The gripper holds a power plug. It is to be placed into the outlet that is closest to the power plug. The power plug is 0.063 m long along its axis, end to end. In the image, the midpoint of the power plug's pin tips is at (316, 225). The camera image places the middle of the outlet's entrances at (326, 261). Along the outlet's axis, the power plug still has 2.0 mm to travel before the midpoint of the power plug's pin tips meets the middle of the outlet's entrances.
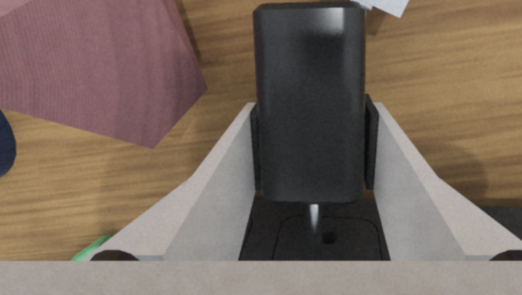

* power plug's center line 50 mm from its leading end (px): (314, 58)
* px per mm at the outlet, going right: 3.7
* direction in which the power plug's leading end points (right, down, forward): [0.02, 0.98, 0.20]
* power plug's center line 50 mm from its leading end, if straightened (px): (317, 62)
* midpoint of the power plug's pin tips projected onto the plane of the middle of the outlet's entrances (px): (316, 231)
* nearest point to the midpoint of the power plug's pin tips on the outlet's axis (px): (326, 255)

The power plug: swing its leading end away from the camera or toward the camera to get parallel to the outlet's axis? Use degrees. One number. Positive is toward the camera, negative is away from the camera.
-10

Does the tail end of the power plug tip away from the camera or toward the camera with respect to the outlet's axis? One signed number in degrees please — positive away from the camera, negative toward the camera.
10

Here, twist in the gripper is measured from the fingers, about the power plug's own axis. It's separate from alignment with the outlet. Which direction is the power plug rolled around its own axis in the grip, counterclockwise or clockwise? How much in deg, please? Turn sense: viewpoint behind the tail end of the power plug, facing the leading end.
clockwise, 4°

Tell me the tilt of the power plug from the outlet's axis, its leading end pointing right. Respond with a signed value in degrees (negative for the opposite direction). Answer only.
1

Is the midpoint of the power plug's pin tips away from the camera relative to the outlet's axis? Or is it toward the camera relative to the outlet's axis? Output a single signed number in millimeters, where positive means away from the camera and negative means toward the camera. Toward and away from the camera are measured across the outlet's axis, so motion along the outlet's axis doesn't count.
11.8

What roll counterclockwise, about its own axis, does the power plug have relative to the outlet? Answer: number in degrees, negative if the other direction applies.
0
